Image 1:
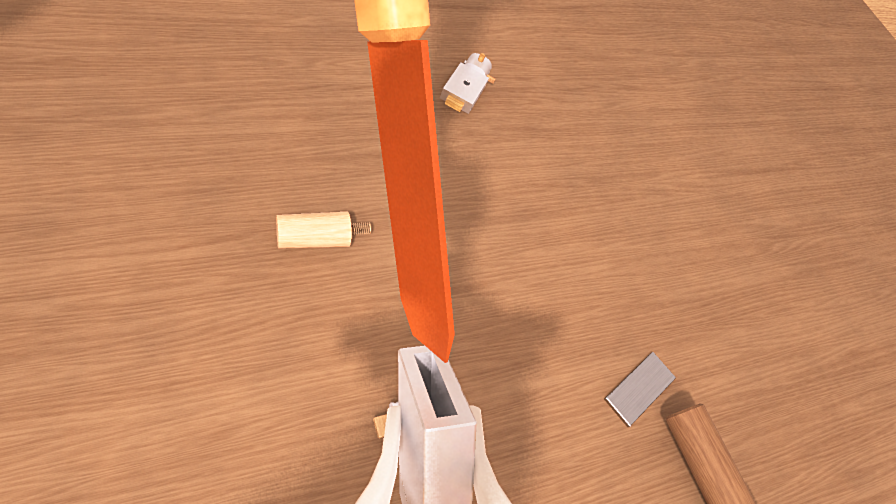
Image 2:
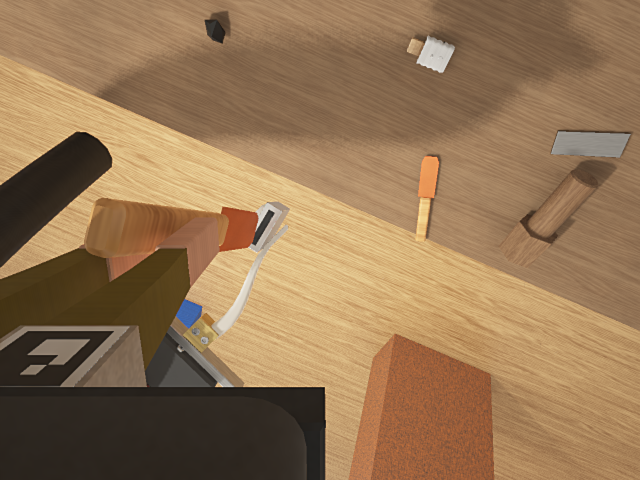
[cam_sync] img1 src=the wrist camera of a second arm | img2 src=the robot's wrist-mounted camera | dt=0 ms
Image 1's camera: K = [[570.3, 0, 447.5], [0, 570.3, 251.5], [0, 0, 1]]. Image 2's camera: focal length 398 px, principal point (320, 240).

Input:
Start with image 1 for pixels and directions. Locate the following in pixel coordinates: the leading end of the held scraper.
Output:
(429, 347)

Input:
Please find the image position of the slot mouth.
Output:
(433, 381)

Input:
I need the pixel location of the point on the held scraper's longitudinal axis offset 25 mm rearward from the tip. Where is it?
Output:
(417, 239)

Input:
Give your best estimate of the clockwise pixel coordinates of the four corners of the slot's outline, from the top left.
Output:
(413, 353), (431, 351), (457, 414), (436, 417)

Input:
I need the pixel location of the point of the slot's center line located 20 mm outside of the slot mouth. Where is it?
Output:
(435, 303)

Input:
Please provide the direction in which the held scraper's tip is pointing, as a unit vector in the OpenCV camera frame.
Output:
[0.08, 0.92, 0.38]

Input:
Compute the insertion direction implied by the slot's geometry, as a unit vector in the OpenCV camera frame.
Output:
[-0.03, 0.92, 0.40]

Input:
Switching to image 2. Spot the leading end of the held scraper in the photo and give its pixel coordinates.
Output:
(255, 230)

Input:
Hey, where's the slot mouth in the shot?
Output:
(262, 227)

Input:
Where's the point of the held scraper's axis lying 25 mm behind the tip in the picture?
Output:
(242, 229)

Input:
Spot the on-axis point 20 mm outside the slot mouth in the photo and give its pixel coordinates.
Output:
(255, 230)

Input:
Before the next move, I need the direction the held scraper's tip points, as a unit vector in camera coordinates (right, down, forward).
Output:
[0.10, -0.02, 0.99]

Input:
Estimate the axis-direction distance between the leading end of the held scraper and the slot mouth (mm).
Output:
10 mm

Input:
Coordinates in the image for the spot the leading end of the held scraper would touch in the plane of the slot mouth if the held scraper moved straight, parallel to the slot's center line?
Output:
(258, 228)

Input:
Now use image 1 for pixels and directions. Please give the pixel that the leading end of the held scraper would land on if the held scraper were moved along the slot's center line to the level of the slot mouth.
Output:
(428, 387)

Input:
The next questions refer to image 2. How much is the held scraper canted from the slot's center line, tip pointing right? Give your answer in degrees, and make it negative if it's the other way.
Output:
4

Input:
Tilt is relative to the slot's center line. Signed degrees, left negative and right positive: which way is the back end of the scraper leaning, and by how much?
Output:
-4°

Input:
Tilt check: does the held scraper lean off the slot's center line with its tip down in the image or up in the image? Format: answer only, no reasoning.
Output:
down

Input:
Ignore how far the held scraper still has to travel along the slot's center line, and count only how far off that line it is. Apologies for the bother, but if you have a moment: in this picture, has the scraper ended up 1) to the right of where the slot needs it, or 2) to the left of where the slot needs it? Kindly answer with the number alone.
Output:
2

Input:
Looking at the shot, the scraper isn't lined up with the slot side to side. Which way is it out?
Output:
Left

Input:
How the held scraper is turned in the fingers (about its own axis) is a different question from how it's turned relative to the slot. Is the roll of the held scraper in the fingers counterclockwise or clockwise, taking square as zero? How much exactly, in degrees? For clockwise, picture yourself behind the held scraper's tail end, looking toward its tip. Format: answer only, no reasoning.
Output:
clockwise, 15°

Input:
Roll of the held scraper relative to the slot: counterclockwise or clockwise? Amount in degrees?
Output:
counterclockwise, 17°

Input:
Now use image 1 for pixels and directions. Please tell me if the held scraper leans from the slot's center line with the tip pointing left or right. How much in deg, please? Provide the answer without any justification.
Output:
right, 6°

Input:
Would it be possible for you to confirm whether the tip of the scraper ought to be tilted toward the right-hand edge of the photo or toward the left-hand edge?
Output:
It ought to be tilted toward the left-hand edge.
